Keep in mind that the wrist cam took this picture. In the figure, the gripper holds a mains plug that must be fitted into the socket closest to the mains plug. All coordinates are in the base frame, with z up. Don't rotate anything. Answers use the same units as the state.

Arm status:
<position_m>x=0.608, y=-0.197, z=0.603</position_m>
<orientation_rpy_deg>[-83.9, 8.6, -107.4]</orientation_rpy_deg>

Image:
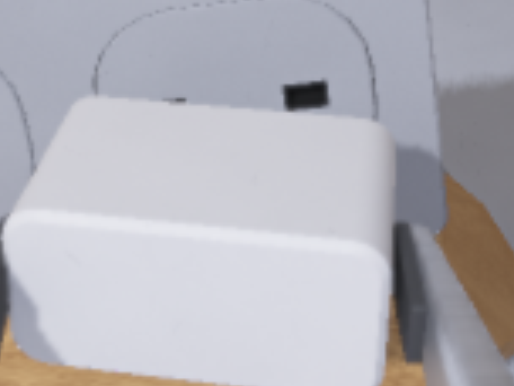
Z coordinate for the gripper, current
0.603
